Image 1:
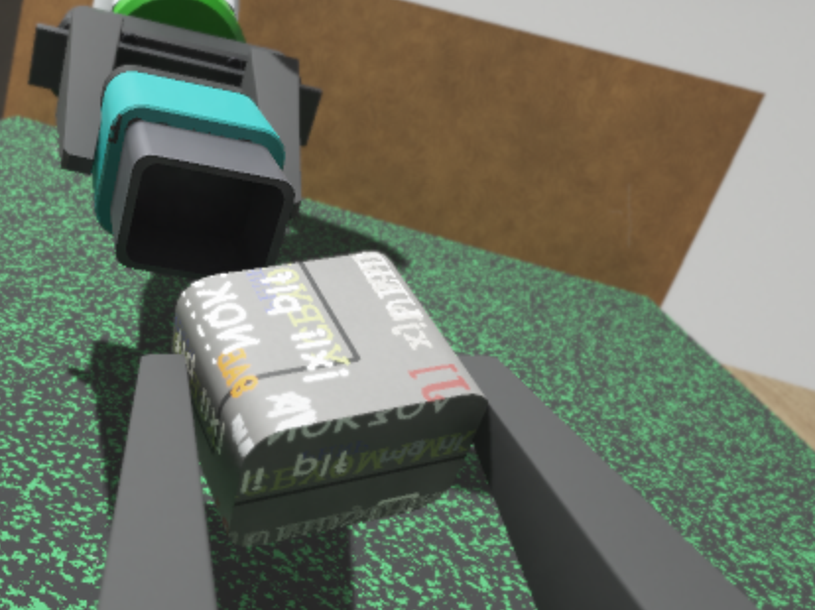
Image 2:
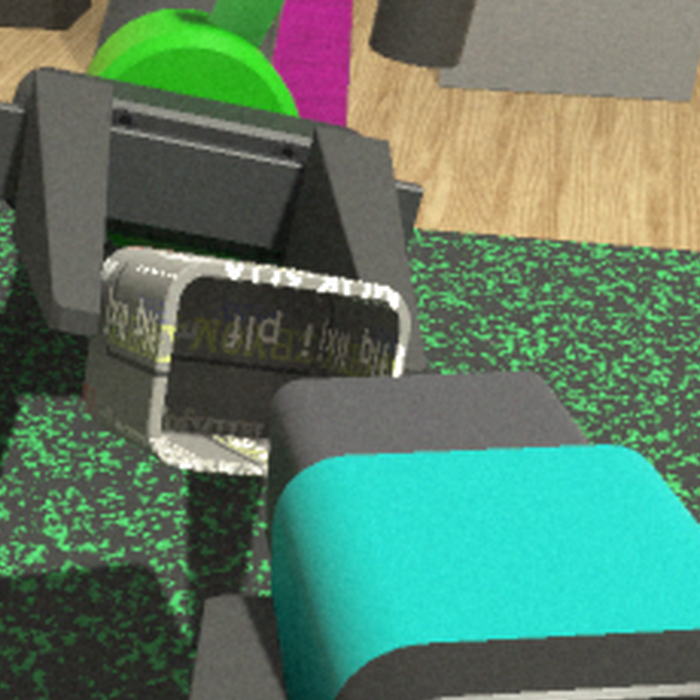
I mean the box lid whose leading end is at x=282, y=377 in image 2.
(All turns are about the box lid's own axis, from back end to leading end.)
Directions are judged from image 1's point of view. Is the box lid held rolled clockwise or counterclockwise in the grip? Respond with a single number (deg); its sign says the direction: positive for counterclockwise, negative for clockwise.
-2.0
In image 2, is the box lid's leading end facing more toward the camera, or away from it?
toward
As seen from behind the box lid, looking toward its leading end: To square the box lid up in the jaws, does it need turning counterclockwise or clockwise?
counterclockwise
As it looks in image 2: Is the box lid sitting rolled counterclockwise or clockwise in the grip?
counterclockwise
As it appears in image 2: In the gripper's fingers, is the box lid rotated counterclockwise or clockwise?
counterclockwise
